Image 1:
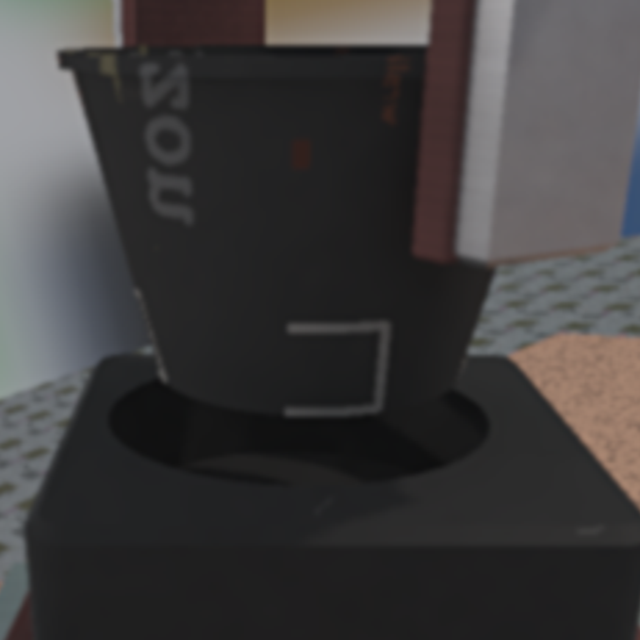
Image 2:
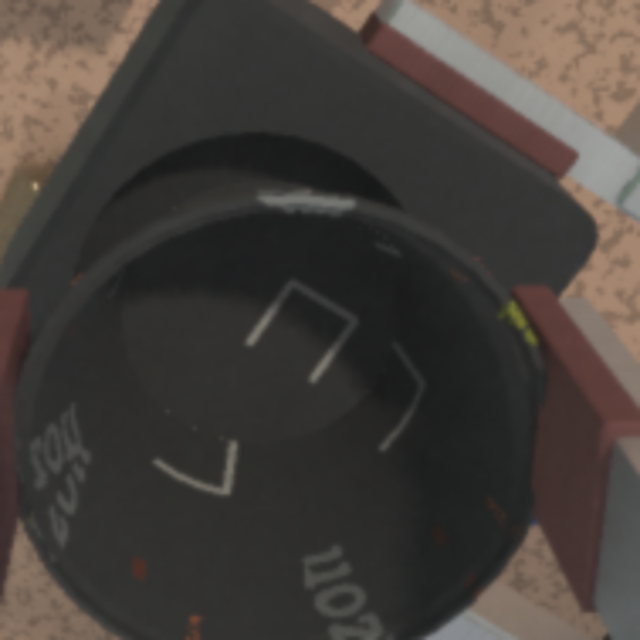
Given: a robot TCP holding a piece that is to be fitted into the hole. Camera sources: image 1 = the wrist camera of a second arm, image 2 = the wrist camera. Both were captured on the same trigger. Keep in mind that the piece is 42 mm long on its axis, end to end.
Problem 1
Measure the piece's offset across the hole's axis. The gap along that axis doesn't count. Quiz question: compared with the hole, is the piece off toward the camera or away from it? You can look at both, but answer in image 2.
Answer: Toward it

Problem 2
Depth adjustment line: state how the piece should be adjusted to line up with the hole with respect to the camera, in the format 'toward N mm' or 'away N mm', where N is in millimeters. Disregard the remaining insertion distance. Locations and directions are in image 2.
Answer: away 0.9 mm

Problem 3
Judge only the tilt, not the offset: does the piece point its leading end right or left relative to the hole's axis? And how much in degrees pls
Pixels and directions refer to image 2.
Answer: 0°
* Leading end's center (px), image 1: (308, 365)
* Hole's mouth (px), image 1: (297, 413)
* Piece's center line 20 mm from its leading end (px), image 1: (311, 223)
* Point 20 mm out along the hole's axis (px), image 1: (301, 276)
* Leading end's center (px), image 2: (260, 318)
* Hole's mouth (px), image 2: (251, 306)
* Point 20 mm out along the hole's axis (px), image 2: (259, 360)
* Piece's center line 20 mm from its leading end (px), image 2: (270, 376)
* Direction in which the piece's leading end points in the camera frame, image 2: [-0.05, -0.35, 0.93]
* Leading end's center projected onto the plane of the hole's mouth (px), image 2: (257, 300)
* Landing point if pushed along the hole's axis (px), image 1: (307, 413)

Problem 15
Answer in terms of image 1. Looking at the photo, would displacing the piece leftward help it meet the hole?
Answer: Yes

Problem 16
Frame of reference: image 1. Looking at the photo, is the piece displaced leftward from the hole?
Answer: No
